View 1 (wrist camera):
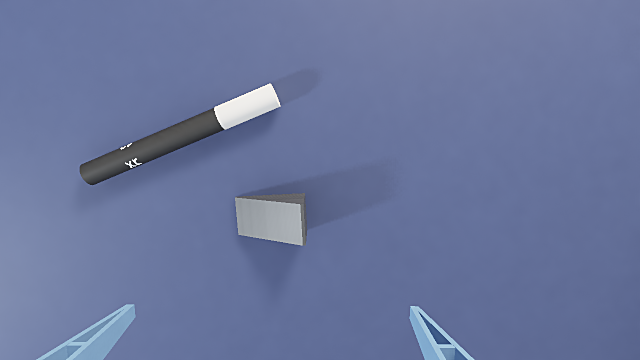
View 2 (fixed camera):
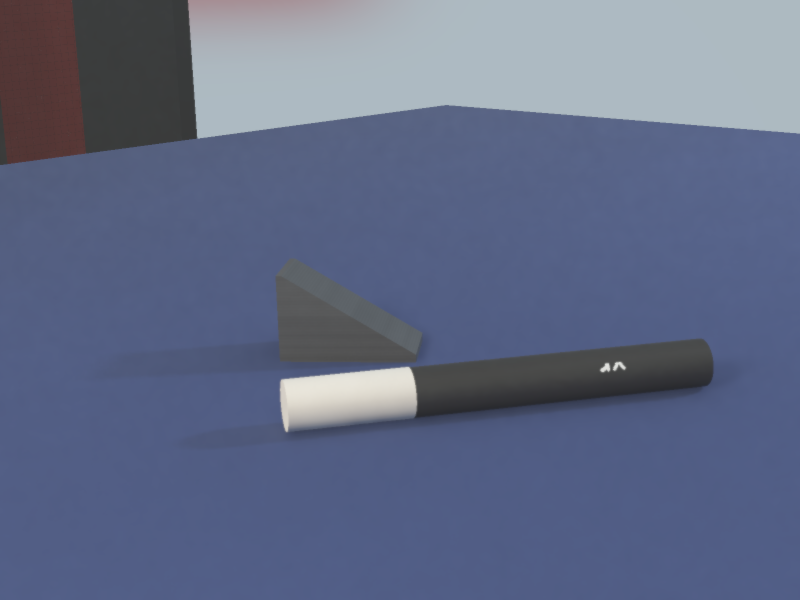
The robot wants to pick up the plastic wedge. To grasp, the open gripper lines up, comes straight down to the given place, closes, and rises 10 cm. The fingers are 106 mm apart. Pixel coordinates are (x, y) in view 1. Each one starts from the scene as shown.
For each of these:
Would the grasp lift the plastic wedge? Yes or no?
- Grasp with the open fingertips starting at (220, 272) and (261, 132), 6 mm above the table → No
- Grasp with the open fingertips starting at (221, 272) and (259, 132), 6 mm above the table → No
